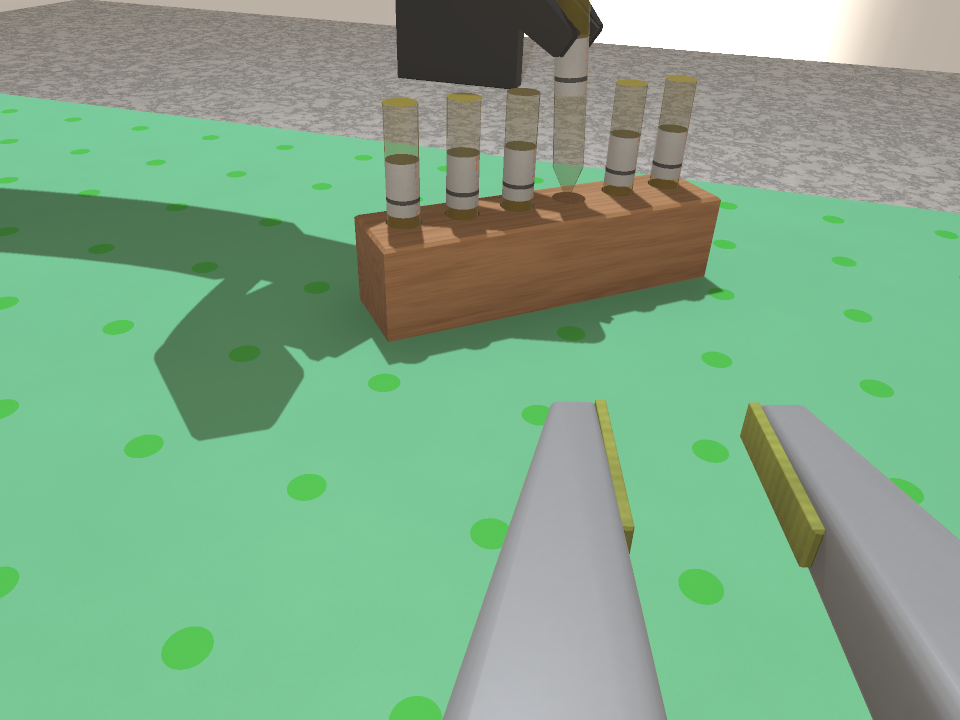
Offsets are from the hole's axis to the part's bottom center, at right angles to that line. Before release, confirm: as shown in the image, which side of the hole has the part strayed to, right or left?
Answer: Left
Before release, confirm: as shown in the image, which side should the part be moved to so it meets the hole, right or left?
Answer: Right
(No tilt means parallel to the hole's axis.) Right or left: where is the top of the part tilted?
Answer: left
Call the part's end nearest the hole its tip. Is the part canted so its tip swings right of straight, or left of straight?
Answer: Right
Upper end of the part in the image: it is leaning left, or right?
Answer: left
